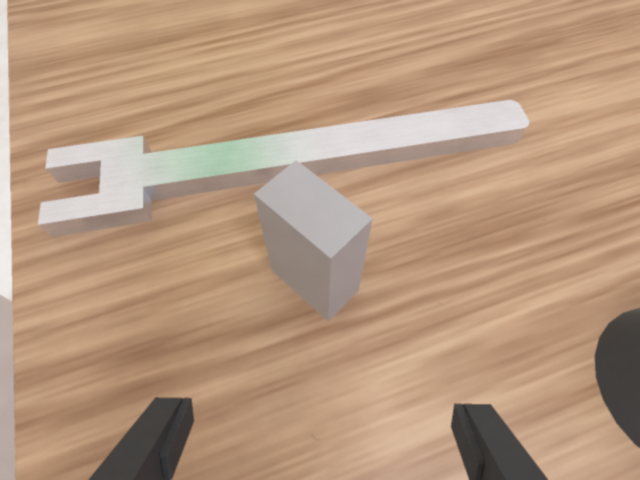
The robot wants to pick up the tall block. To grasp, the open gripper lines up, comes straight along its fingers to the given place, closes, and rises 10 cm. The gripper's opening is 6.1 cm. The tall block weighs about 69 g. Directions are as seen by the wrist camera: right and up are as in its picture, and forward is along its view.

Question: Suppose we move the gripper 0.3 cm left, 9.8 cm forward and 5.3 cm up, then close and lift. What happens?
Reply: It's held firmly, and lifts cleanly.

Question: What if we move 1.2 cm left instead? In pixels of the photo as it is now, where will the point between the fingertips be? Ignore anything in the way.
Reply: (272, 411)
